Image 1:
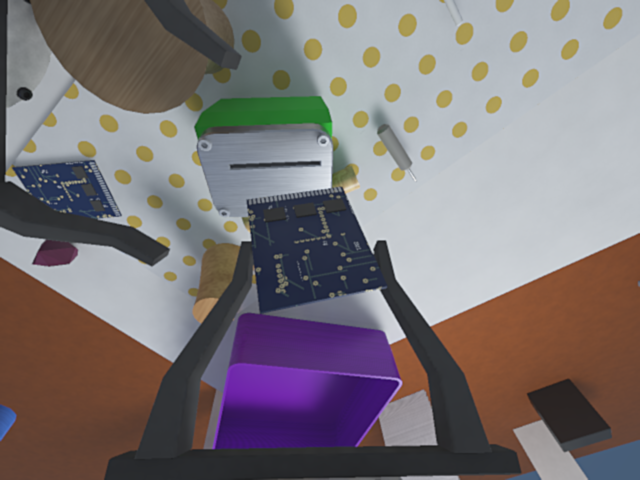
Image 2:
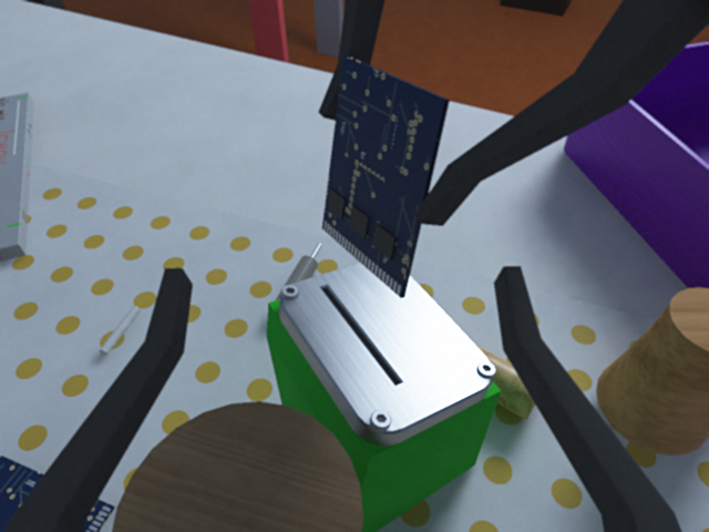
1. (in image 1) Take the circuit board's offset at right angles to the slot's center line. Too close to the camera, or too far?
Too far.

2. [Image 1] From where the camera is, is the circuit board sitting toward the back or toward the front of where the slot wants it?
back

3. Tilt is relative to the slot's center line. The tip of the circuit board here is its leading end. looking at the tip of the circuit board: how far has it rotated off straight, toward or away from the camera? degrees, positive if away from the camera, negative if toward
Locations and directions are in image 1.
-5°

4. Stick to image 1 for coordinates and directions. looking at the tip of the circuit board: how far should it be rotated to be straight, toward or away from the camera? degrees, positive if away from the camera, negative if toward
+5°

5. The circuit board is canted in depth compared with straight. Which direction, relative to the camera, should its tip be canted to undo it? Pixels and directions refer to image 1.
Away from the camera

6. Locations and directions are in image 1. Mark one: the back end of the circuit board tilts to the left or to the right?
right

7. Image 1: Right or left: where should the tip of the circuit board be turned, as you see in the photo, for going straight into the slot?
right

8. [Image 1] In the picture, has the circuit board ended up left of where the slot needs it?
No

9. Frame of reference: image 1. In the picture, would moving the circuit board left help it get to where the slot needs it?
Yes
